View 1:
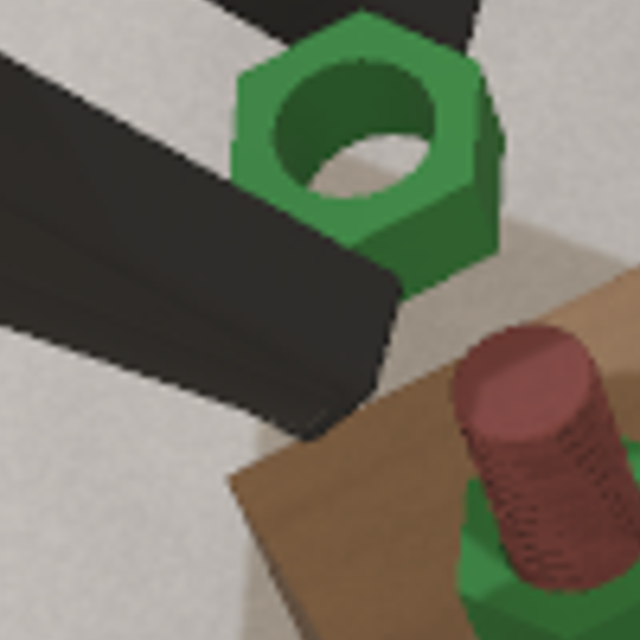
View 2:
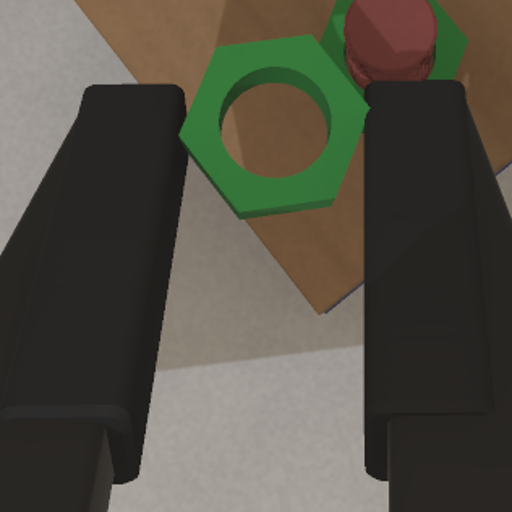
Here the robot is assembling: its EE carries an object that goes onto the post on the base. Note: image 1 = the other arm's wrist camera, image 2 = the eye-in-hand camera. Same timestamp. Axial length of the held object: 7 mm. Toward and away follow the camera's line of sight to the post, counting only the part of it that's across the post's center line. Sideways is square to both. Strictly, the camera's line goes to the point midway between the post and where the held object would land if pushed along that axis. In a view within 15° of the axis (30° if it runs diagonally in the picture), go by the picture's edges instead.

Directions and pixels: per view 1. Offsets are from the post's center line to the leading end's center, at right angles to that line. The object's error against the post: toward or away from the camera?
Away

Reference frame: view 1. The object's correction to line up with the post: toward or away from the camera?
Toward

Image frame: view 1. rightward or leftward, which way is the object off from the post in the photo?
leftward

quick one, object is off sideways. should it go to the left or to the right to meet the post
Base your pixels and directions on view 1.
to the right

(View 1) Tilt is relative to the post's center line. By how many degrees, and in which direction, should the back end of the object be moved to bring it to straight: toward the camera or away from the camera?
5.5°, away from the camera
